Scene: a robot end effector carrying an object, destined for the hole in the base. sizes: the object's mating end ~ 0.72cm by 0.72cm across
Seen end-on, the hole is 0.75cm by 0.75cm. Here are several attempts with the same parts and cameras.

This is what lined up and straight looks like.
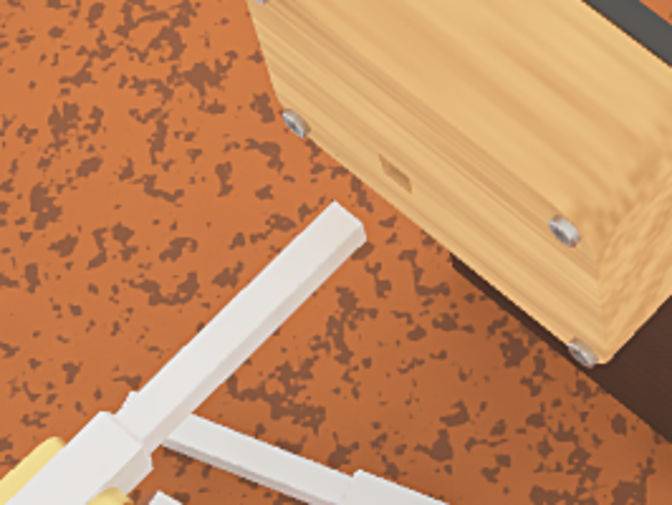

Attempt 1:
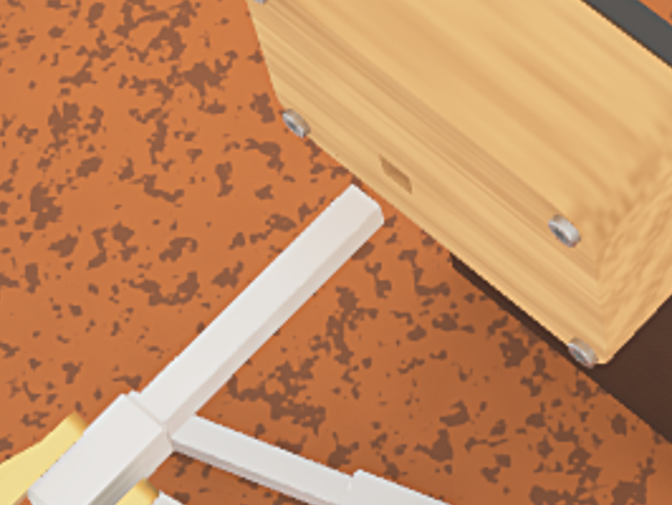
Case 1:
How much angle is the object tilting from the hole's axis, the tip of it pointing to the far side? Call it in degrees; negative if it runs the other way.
0

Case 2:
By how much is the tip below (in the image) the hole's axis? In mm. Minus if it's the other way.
0.0
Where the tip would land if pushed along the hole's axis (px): (396, 175)
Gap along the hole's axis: 7.3 mm

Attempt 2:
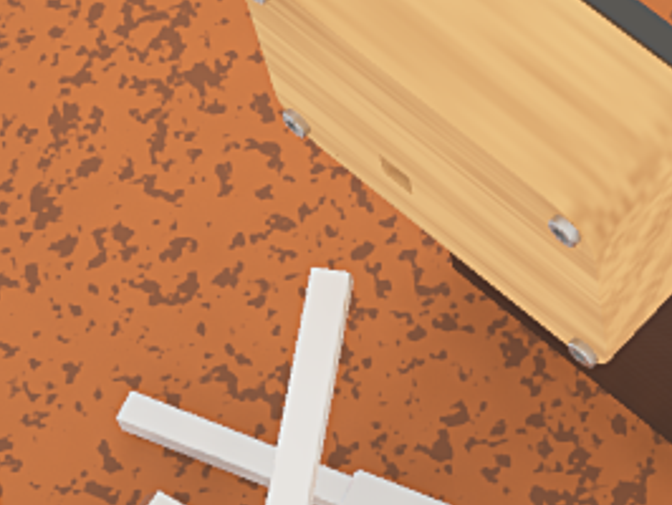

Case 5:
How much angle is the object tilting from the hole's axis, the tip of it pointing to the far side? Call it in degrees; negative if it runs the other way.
5

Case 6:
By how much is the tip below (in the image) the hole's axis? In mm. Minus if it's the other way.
4.7
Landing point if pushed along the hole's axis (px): (404, 204)
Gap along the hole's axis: 18.7 mm
